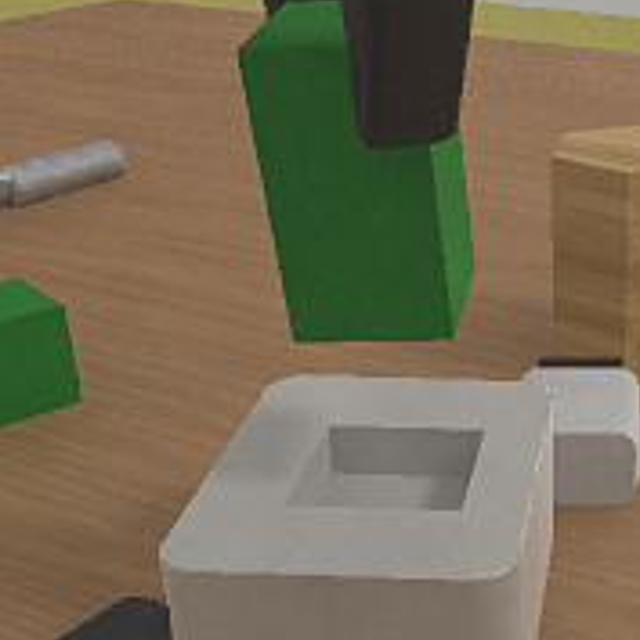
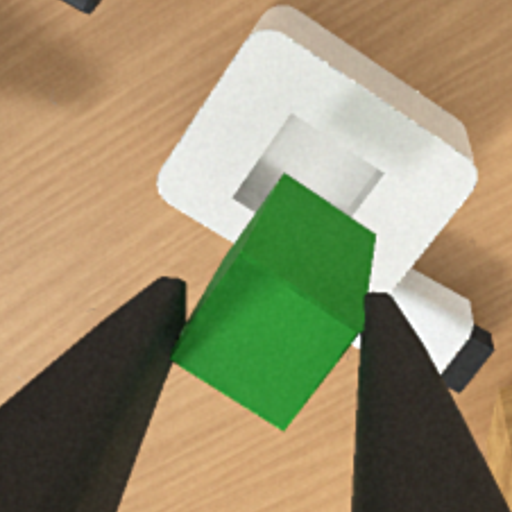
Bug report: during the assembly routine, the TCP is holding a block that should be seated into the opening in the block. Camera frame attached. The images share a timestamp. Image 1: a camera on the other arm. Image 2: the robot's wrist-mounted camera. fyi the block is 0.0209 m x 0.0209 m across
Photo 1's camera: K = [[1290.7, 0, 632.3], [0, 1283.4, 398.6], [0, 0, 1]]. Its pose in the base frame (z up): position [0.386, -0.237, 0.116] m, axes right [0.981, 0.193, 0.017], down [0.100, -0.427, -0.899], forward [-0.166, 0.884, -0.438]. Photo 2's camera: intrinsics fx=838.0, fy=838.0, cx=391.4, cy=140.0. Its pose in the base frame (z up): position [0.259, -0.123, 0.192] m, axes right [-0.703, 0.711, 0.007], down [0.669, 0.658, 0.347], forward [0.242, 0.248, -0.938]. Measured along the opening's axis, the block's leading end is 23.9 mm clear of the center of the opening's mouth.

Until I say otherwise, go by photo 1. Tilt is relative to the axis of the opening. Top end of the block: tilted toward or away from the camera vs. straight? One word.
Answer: toward
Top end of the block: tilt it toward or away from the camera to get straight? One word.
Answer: away
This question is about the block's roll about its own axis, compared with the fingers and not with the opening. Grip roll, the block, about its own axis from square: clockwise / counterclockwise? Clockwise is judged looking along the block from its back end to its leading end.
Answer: Clockwise
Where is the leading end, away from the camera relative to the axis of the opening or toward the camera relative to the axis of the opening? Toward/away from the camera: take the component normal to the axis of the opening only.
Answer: Away
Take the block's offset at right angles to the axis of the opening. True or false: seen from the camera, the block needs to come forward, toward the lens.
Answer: True
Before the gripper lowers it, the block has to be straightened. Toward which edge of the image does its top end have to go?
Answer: Right
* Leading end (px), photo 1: (389, 307)
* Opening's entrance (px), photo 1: (390, 465)
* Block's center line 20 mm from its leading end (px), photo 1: (368, 168)
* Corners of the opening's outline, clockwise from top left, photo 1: (327, 425), (485, 430), (461, 511), (284, 505)
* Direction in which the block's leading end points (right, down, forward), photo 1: [0.04, 0.86, 0.51]
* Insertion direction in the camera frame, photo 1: [-0.02, 0.90, 0.44]
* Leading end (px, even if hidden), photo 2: (300, 244)
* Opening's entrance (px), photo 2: (307, 185)
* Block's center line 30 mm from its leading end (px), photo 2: (273, 317)
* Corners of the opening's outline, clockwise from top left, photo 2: (291, 112), (385, 173), (323, 254), (231, 198)
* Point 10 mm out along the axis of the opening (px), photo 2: (303, 205)
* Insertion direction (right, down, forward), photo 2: [-0.01, -0.35, 0.94]
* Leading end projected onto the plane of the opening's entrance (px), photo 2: (310, 193)
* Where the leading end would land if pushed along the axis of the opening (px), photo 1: (400, 460)
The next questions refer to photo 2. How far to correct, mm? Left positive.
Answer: 1.0 mm
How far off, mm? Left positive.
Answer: -1.0 mm
